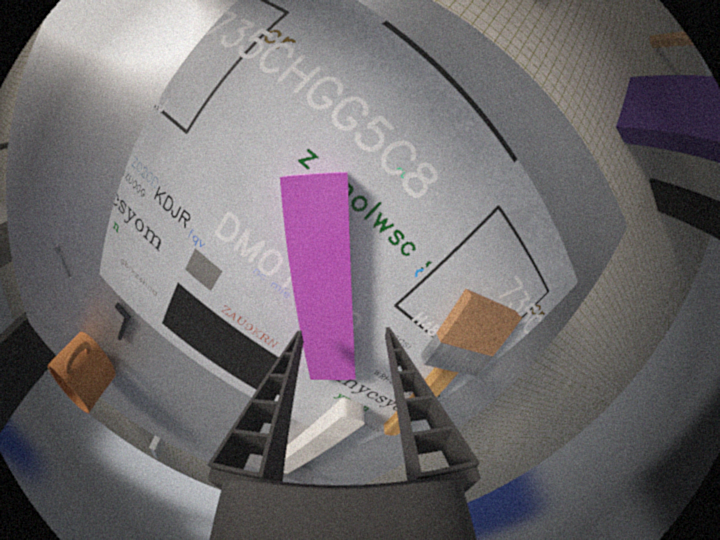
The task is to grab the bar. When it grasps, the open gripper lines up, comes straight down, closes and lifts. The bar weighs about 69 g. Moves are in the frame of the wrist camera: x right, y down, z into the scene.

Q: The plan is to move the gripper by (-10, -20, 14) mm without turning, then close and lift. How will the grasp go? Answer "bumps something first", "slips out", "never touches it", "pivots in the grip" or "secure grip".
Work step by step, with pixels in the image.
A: Open fingertips: (292, 302) and (368, 299)
Their height above the table: 7 mm
Way in: clear.
The fingers overlap it by 6 mm from their tips.
Width at the pads: 38 mm
Once gripped, the pads press on it head-on.
Weight: about 69 g
Center of mass: (323, 295), 5 mm horizontally from the middle of where it's gripped
The pads can hold that.
Answer: secure grip

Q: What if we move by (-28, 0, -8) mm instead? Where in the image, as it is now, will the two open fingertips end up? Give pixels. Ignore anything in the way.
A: (258, 336) and (340, 336)

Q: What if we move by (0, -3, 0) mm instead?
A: (302, 331) and (385, 328)

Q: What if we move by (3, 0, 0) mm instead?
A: (306, 336) and (389, 332)
